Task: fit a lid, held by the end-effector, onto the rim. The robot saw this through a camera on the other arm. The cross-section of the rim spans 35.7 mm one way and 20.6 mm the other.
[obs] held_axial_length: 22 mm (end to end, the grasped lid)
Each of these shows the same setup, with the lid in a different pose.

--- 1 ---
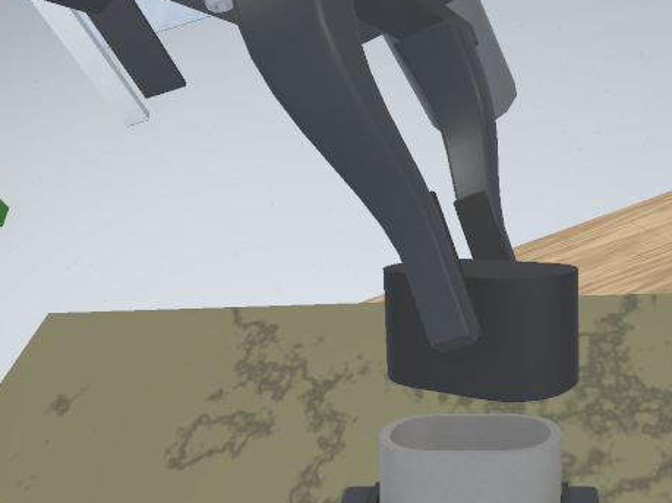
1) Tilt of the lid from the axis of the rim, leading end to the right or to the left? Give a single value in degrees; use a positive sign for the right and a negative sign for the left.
1.0

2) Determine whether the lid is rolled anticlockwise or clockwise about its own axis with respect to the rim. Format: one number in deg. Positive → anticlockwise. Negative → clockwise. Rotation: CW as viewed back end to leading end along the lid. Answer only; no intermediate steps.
-28.9

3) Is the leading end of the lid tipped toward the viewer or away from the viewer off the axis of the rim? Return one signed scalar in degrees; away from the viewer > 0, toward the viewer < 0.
0.3

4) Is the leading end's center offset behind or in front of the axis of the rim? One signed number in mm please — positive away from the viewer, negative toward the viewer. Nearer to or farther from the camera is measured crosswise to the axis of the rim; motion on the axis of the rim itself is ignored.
1.1

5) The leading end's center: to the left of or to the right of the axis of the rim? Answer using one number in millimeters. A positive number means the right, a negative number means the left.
2.1

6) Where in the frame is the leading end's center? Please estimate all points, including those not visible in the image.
[481, 376]

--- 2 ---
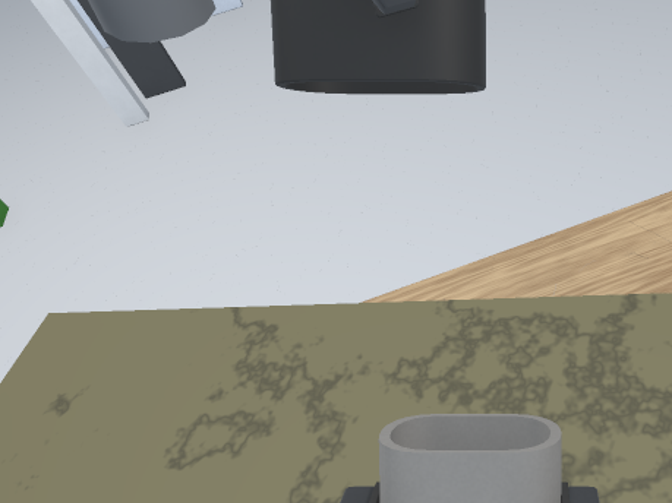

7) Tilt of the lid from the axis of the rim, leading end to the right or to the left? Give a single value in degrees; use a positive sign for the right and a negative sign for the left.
0.2

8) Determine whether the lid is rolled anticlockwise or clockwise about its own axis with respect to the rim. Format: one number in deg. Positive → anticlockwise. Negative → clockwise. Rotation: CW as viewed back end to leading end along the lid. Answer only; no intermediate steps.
-2.1

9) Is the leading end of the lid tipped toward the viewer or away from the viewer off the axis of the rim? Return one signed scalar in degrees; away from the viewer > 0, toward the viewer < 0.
3.1

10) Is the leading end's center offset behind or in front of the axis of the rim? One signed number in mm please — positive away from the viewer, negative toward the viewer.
4.8

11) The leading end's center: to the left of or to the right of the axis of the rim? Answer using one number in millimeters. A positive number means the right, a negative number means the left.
-15.9

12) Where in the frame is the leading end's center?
[383, 88]
